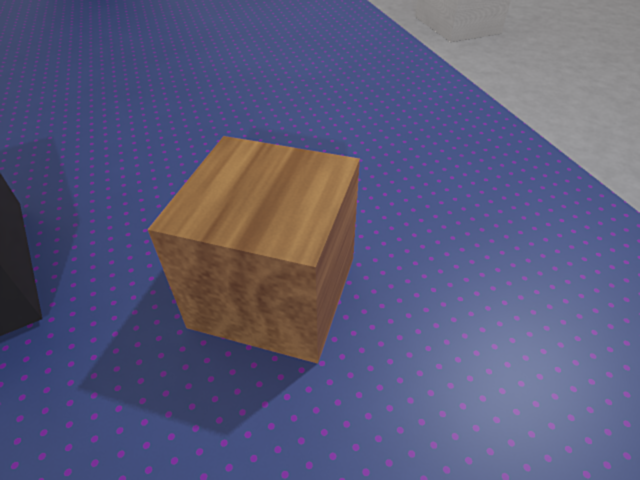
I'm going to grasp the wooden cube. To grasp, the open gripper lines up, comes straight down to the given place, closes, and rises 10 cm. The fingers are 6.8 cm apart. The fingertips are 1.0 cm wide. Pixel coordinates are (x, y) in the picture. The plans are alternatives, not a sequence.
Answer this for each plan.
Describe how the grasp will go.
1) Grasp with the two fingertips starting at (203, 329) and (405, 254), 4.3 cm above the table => It slips out as the fingers close.
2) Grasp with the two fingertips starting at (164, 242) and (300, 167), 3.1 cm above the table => It slips out as the fingers close.
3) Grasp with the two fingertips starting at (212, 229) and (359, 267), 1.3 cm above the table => It's held firmly, and lifts cleanly.
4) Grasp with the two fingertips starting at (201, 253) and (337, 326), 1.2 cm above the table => It's held firmly, and lifts cleanly.
